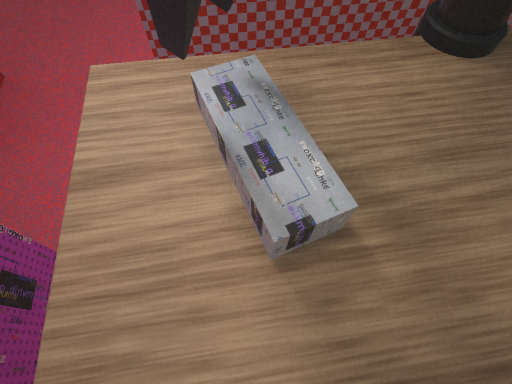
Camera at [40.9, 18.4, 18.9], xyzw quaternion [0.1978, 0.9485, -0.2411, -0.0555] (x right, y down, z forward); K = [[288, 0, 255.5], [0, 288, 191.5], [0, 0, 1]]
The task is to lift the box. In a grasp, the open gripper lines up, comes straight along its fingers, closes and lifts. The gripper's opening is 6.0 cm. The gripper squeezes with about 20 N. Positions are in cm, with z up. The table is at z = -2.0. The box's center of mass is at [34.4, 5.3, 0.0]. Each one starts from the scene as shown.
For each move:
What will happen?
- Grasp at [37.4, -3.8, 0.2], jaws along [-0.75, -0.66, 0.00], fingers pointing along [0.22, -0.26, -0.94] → It slips out as the fingers close.
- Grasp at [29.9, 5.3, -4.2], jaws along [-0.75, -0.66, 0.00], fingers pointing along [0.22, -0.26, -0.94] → A finger hits the box on the way in.
